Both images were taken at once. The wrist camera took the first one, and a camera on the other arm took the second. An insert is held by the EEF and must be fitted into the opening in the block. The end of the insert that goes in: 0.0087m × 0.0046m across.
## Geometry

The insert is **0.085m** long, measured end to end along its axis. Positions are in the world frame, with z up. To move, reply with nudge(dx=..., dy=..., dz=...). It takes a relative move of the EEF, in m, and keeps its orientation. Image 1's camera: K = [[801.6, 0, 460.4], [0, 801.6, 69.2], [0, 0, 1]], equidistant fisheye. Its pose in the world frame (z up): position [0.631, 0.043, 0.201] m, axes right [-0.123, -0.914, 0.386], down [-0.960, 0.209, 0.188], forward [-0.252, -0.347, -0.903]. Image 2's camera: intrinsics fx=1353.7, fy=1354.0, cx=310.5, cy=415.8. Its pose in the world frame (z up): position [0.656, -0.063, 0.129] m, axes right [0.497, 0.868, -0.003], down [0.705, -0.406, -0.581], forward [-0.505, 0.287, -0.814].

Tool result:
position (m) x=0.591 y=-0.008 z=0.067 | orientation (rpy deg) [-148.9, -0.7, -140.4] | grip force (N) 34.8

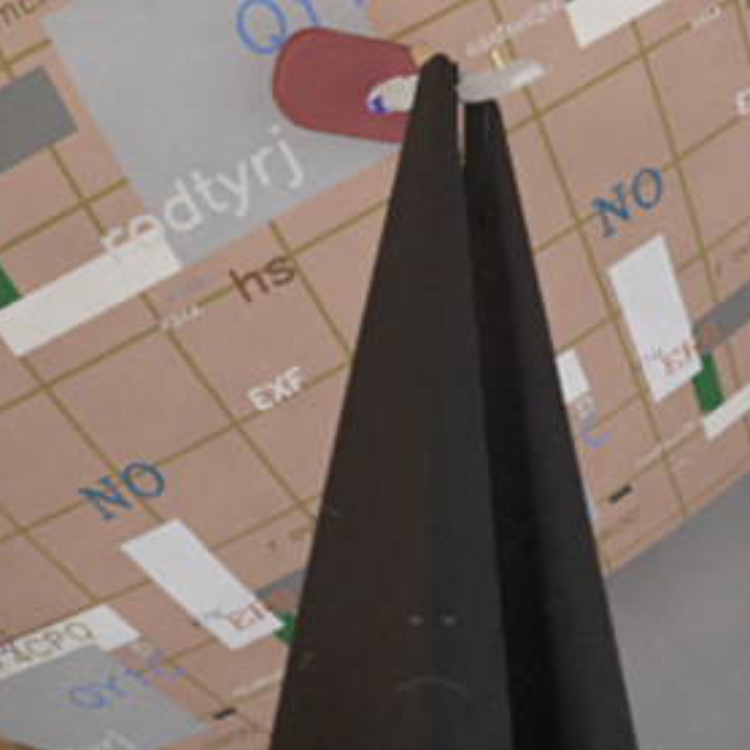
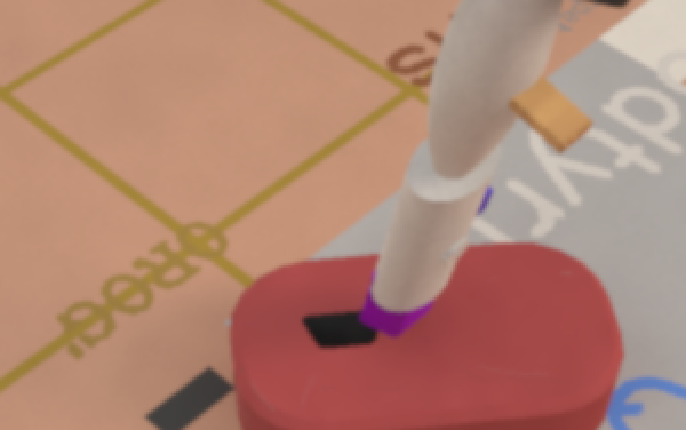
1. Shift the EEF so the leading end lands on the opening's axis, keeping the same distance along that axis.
nudge(dx=-0.002, dy=-0.006, dz=0.000)
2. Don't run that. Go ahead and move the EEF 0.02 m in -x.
nudge(dx=-0.020, dy=0.000, dz=0.000)
